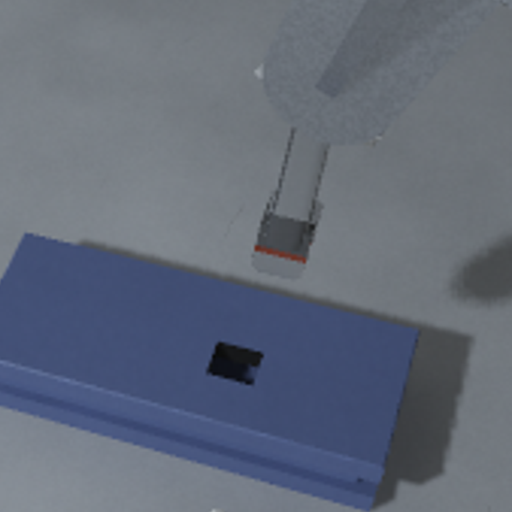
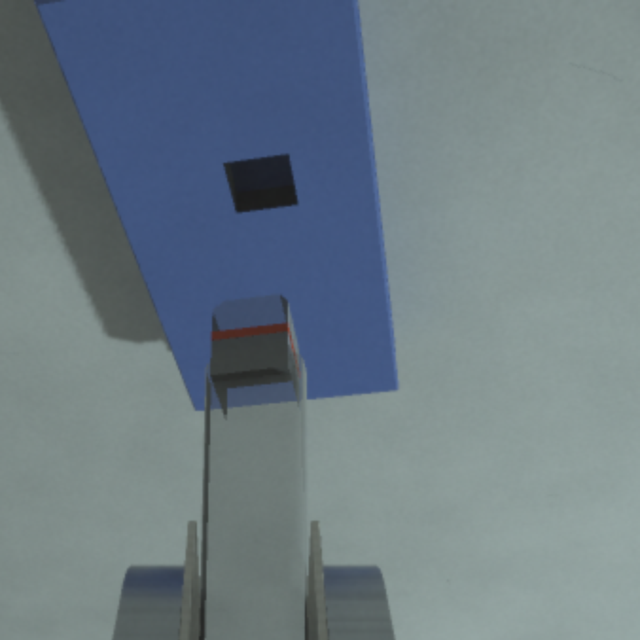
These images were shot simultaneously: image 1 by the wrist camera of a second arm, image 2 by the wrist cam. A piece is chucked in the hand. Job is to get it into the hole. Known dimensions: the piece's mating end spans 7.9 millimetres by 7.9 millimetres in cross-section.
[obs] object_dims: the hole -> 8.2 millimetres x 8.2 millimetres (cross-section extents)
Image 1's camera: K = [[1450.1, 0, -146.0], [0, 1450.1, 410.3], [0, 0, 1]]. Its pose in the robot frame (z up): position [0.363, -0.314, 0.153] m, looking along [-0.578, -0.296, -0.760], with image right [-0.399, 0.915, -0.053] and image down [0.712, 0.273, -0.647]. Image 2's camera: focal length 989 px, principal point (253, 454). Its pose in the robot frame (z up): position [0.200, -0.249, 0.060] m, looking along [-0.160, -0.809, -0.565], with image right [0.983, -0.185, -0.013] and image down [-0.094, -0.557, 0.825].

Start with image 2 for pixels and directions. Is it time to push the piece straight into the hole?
Not yet. Move the piece 3.5 mm away from the viewer. Then guide it straight in.

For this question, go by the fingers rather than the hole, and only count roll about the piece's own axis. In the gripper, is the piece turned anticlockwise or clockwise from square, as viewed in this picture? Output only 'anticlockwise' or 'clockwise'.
anticlockwise

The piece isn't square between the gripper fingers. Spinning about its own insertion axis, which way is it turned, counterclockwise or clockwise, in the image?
counterclockwise
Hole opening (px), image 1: (235, 363)
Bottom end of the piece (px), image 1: (279, 263)
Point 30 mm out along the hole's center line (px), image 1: (262, 236)
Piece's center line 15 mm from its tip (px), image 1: (297, 193)
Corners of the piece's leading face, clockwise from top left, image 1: (265, 247), (302, 256), (293, 280), (256, 271)
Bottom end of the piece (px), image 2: (257, 316)
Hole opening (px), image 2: (261, 184)
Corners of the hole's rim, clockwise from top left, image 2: (222, 163), (288, 153), (298, 204), (236, 213)
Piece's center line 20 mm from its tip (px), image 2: (255, 468)
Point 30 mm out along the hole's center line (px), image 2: (259, 369)
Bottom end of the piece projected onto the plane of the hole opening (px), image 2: (259, 161)
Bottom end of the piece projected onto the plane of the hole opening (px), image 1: (254, 369)
